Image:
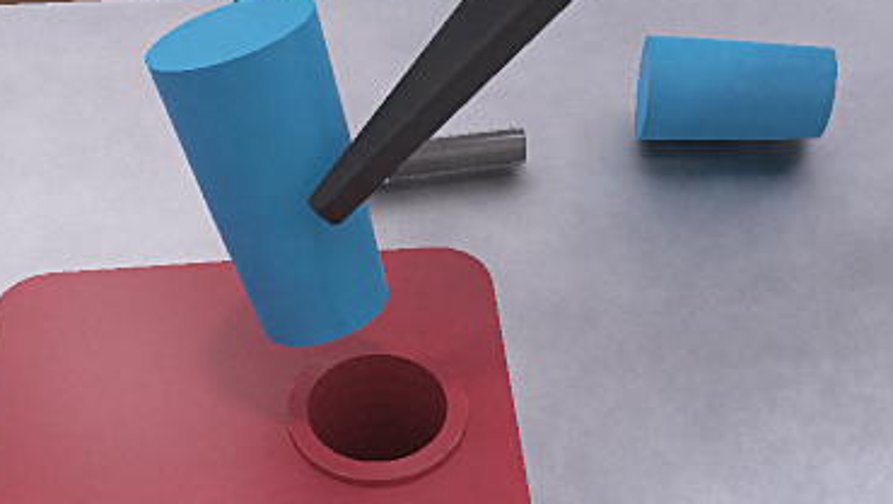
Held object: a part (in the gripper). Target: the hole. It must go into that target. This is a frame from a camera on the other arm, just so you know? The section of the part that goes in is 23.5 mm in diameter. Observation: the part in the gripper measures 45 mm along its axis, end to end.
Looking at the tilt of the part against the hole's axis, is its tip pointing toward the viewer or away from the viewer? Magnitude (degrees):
16 degrees toward

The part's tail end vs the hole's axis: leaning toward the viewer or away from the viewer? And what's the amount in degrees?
16 degrees away

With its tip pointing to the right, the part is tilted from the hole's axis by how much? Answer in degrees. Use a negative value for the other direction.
13

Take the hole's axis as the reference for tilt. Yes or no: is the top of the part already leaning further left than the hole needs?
yes

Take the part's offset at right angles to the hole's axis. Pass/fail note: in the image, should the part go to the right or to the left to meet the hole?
To the right

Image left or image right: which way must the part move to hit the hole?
Image right

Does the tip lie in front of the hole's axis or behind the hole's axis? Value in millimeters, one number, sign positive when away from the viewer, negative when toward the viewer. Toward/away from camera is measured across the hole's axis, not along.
8.4

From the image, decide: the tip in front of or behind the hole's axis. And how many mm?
8.4 mm behind
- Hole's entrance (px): (377, 406)
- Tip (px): (325, 308)
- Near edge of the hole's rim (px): (381, 462)
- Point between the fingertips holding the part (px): (253, 164)
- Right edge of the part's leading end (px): (388, 291)
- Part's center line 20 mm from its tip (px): (286, 195)
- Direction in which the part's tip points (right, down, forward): [0.27, 0.72, 0.64]

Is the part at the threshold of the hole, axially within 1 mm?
No
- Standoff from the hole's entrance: 15.0 mm
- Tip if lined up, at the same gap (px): (374, 344)
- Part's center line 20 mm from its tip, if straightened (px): (317, 211)
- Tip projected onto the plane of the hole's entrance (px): (330, 371)
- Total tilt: 21 degrees
